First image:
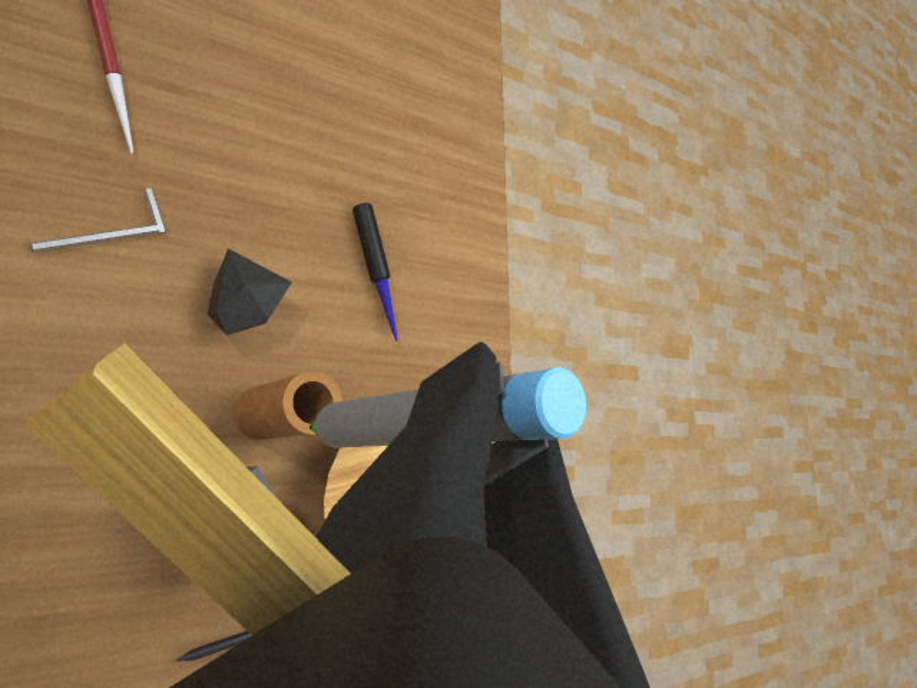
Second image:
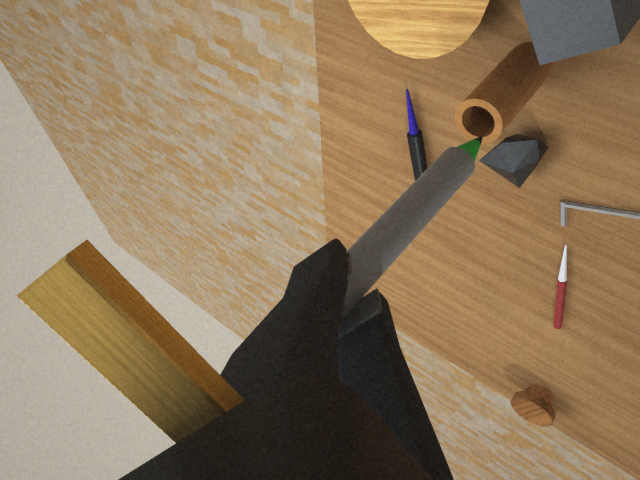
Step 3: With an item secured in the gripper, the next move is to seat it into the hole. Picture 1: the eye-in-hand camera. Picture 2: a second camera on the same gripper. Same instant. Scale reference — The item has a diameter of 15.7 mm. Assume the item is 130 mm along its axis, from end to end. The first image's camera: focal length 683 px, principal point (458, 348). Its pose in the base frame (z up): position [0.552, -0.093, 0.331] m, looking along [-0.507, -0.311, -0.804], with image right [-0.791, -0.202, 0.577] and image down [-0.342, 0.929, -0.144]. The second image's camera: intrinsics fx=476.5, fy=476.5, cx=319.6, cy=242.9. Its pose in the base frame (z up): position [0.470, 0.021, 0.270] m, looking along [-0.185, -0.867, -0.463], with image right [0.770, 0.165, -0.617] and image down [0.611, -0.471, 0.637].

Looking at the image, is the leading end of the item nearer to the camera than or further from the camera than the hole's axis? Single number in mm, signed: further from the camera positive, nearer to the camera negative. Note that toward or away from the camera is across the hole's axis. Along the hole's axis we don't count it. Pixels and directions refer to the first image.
-13.2

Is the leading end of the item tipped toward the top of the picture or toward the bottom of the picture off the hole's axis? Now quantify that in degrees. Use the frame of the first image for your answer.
up, 1 degree

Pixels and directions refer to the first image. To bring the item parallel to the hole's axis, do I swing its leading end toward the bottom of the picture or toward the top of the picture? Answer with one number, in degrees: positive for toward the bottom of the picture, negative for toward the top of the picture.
1

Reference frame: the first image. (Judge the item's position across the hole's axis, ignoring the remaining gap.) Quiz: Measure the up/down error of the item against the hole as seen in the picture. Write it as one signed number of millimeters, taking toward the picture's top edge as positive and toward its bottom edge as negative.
-9.5 mm

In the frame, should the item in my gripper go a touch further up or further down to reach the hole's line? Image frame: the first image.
up

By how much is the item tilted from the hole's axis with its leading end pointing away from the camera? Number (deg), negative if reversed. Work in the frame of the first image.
-1

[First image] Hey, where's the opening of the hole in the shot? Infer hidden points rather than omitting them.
(313, 402)

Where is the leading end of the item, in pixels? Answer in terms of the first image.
(311, 427)

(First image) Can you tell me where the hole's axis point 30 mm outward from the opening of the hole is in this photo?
(345, 396)

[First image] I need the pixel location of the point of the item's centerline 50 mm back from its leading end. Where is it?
(379, 420)

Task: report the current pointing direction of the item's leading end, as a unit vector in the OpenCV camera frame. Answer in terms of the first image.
[-0.60, 0.13, 0.79]

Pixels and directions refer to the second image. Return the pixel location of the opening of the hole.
(477, 121)

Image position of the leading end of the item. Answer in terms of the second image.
(481, 137)

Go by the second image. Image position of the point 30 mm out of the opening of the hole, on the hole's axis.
(449, 154)

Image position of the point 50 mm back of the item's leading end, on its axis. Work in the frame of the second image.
(422, 200)

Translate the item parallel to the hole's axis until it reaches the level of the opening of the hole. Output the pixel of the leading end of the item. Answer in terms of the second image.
(504, 110)

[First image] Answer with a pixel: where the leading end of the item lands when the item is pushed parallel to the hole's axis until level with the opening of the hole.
(286, 430)

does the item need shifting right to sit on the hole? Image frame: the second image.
no

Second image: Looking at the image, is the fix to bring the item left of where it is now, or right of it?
The fix is to bring it left.
